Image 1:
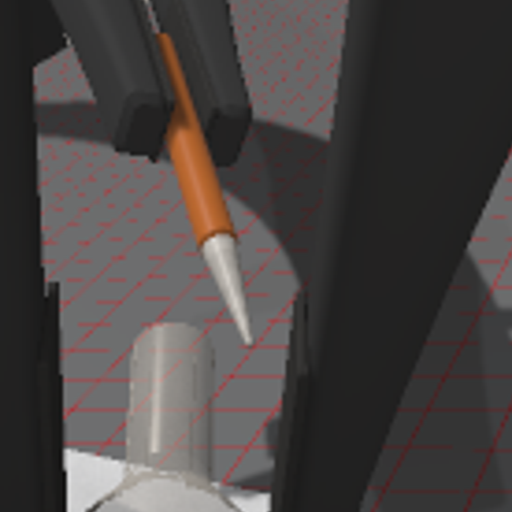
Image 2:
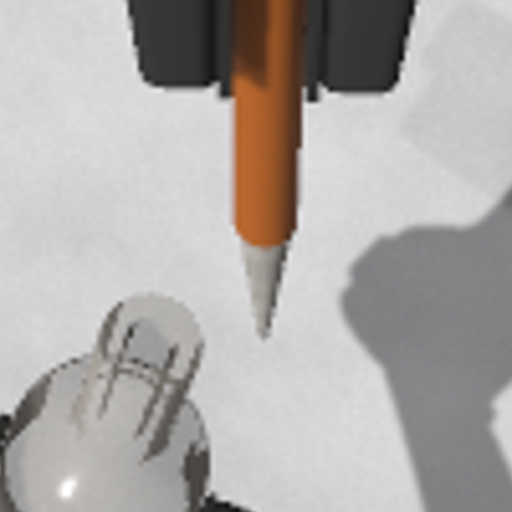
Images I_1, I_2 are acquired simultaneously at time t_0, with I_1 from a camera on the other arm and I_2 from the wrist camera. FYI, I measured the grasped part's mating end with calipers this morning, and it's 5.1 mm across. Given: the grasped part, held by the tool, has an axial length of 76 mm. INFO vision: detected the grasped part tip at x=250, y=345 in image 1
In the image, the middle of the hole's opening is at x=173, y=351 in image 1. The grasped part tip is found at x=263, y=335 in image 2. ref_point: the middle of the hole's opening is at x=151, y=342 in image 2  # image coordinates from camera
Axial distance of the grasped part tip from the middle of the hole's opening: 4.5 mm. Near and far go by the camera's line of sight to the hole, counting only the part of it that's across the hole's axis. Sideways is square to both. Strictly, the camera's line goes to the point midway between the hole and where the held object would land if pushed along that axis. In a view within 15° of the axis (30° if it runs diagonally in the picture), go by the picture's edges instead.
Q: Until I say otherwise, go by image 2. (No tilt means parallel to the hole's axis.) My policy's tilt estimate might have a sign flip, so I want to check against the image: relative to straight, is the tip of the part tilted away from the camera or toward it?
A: The tip is tilted toward the camera.

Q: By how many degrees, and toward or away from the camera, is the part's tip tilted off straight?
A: 2 degrees, toward the camera.

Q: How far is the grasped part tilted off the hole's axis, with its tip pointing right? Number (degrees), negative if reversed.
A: 12

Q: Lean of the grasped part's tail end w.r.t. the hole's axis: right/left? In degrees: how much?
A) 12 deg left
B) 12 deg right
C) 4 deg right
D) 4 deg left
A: A

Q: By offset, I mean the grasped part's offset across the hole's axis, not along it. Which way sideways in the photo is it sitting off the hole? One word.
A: right

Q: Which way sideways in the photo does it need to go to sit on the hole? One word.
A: left
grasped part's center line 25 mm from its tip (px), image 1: x=214, y=230
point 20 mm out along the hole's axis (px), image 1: x=177, y=248
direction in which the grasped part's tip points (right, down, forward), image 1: [0.15, 0.69, -0.71]
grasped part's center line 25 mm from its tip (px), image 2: x=266, y=200
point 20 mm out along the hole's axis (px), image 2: x=183, y=261
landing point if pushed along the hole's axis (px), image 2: x=254, y=352
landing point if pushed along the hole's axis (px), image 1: x=250, y=369
